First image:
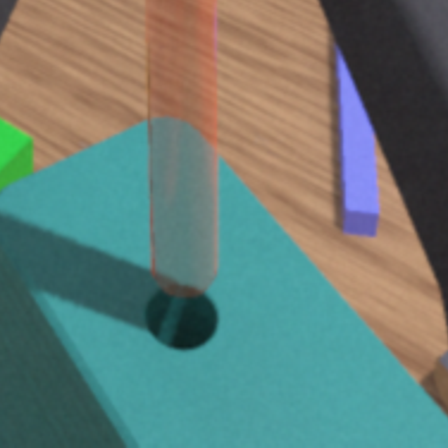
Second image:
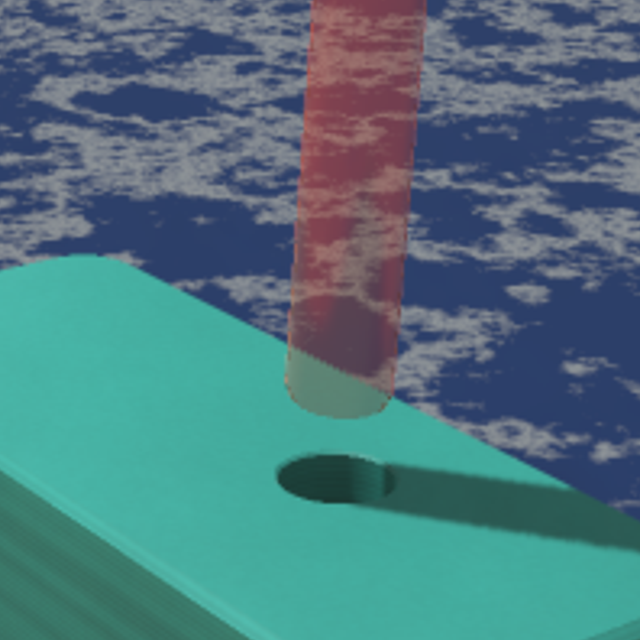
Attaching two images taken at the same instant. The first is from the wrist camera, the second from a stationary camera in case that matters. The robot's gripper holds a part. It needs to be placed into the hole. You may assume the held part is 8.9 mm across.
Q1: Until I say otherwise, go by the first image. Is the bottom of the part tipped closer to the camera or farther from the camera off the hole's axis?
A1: closer
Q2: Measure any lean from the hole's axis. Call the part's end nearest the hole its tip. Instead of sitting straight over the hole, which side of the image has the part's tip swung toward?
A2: Right
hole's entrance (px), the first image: (181, 315)
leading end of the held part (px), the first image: (184, 271)
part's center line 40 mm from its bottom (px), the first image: (181, 22)
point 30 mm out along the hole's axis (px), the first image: (192, 147)
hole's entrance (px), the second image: (336, 476)
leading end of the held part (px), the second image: (338, 396)
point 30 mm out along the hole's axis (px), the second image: (341, 126)
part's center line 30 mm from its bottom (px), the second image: (366, 46)
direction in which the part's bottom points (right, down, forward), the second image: [-0.05, 0.97, 0.25]
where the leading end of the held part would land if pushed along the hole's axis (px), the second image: (337, 480)
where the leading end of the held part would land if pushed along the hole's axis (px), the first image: (181, 310)
